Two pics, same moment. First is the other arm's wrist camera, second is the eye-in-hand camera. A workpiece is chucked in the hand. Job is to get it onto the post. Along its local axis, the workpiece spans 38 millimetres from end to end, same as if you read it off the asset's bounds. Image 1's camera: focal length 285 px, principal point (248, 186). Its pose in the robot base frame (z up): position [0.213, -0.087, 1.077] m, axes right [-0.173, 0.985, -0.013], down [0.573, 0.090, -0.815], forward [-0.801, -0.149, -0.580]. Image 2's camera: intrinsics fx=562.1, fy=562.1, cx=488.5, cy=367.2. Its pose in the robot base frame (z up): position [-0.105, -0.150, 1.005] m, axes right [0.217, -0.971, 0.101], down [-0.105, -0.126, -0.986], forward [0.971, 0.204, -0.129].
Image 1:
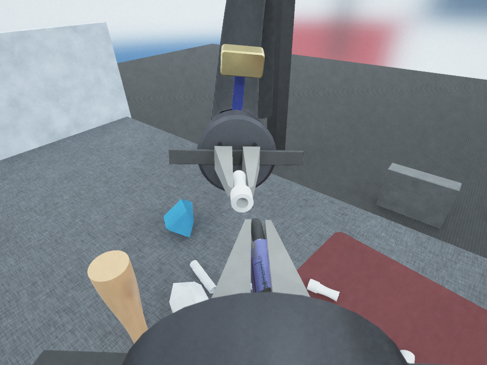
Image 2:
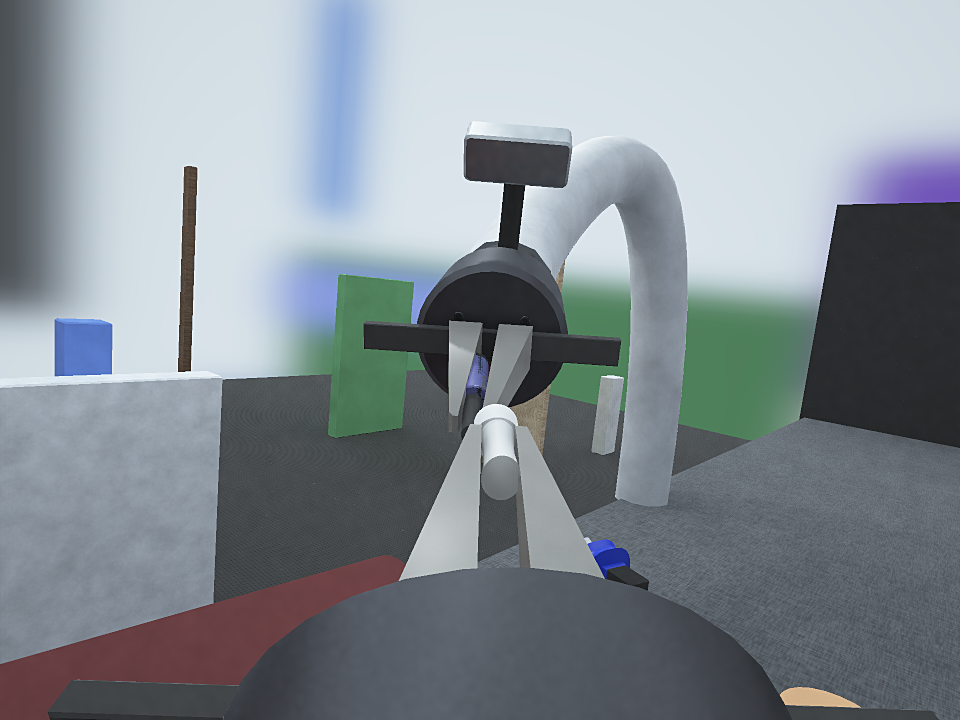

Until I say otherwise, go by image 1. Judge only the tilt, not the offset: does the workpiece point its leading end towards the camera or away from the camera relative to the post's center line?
away
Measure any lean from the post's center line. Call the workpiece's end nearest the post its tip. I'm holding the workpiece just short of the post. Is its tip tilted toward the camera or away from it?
Away from the camera.
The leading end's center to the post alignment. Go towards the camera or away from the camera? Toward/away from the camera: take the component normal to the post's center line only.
away
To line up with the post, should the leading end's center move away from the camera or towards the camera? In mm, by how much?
away, 10.5 mm
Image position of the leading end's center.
(242, 203)
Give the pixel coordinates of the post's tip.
(255, 223)
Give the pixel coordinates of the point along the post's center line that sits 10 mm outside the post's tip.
(254, 215)
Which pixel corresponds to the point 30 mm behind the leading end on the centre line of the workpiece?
(239, 182)
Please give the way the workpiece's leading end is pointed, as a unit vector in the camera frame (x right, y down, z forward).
[0.09, 0.45, -0.89]
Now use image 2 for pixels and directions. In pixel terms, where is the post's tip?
(471, 434)
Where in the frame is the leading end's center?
(495, 424)
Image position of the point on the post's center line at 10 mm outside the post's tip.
(470, 448)
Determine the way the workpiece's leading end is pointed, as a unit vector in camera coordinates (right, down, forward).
[-0.03, -0.28, 0.96]
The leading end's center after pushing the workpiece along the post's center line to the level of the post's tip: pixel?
(495, 411)
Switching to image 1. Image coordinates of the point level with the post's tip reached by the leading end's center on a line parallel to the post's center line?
(243, 209)
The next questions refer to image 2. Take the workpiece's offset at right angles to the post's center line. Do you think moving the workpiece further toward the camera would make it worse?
Yes
